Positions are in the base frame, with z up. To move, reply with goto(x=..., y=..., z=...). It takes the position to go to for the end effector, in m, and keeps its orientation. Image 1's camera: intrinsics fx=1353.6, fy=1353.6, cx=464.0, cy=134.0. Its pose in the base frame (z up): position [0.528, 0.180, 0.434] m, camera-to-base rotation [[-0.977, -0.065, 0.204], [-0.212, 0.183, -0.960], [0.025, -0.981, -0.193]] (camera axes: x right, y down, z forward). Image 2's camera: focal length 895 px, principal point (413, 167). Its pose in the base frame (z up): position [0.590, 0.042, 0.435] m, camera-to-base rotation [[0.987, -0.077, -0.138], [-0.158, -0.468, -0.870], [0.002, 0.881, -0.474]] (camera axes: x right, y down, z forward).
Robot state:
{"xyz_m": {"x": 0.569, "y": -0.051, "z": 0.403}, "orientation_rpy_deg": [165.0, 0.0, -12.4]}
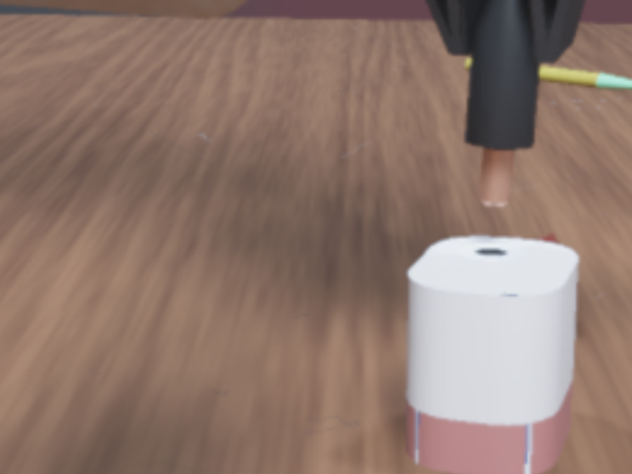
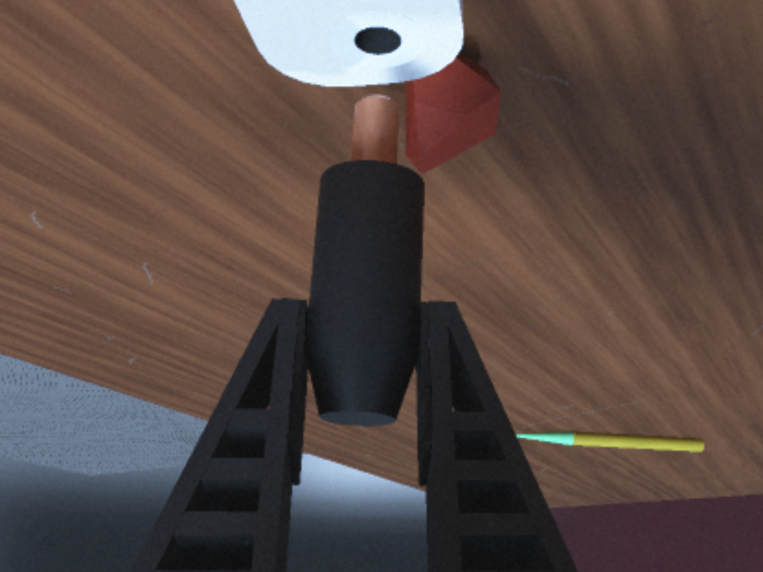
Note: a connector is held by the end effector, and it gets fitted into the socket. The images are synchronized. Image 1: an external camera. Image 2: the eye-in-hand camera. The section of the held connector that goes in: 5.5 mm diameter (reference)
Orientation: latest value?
[165.0, 0.0, -12.4]
